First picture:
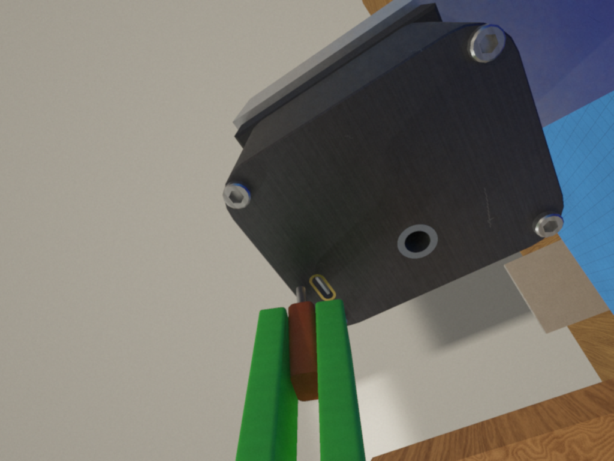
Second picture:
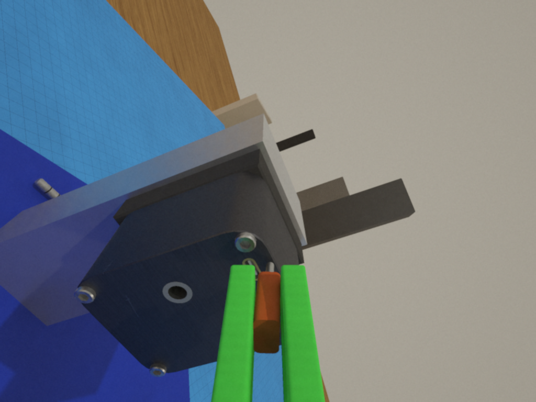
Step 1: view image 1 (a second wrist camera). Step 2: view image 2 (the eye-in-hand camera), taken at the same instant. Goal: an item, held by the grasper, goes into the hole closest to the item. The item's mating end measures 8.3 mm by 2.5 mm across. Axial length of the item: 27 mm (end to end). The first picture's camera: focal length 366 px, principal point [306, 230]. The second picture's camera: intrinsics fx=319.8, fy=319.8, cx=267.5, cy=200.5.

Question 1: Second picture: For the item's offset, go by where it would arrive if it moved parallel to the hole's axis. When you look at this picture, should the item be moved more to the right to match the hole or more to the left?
left

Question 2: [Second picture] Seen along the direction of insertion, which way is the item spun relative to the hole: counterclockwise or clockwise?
It's spun clockwise.

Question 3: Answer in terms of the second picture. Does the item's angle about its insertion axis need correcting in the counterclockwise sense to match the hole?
Yes.

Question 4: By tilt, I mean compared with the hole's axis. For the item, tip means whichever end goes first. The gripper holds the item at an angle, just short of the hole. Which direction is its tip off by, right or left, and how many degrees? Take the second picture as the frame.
Right, 3 degrees

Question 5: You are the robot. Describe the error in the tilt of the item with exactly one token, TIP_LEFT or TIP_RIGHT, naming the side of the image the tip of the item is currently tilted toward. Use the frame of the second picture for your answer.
TIP_RIGHT

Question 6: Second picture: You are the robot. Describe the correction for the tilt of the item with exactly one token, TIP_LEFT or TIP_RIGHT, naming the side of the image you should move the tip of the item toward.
TIP_LEFT

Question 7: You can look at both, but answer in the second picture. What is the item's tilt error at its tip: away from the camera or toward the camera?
The tip is off by 7° away from the camera.
